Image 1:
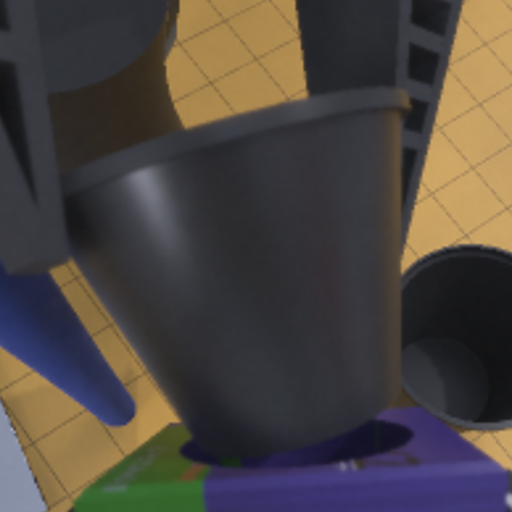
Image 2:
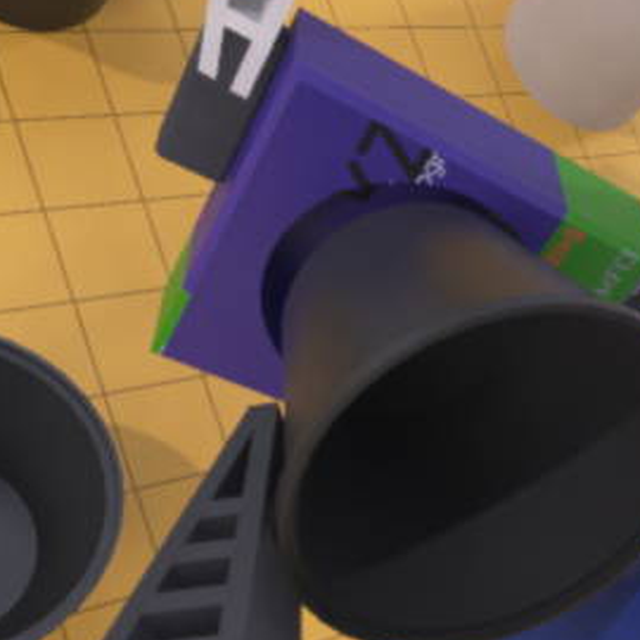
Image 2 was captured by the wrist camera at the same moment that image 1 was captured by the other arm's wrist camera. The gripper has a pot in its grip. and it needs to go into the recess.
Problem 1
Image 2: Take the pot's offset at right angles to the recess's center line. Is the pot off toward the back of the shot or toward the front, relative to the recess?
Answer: Toward the front
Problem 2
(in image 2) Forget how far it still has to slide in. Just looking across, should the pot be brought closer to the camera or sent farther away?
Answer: farther away
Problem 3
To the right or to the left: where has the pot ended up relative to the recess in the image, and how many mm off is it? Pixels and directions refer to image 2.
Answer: To the right, 0.7 mm
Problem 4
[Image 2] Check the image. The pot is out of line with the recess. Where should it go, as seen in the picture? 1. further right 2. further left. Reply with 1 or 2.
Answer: 2
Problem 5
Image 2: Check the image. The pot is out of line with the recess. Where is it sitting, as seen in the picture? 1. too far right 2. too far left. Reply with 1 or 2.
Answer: 1
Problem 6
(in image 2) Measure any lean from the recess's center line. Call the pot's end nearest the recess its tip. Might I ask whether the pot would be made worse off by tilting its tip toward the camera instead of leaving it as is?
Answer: No
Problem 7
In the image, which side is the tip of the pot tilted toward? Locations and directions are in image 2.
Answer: Left
